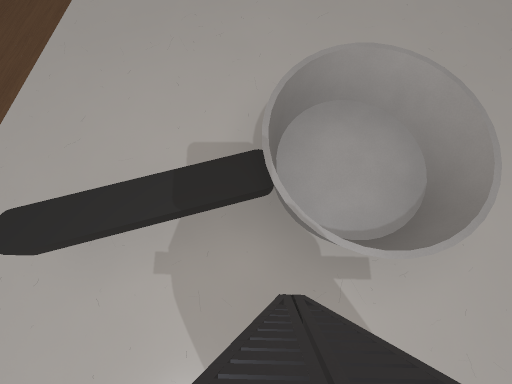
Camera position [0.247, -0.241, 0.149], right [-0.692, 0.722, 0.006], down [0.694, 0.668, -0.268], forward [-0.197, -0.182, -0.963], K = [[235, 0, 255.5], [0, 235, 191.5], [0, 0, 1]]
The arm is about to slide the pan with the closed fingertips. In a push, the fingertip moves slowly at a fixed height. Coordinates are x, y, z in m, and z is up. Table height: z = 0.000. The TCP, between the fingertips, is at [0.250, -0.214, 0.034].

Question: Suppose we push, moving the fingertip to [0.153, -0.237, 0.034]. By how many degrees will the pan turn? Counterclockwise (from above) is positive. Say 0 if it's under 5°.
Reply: 28

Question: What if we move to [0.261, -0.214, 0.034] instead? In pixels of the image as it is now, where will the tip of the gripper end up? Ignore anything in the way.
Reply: [274, 325]

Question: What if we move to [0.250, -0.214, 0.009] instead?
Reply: [284, 296]
